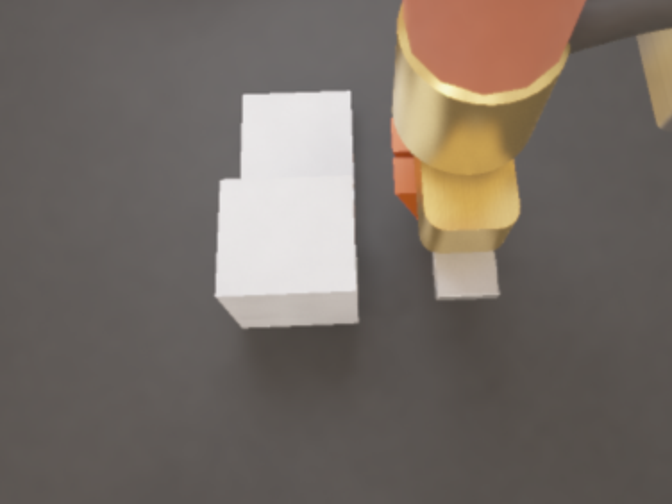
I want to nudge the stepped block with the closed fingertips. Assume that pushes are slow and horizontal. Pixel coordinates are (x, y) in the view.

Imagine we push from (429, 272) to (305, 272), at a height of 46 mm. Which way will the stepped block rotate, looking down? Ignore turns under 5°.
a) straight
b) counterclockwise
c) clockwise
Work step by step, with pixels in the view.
In the view, it goes mostly left.
The center of mass is at (295, 227). Projected to the push's height, it's at (290, 210).
The push's line passes below the center of mass.
Pushing left, below the center of mass, turns it clockwise.
Answer: c
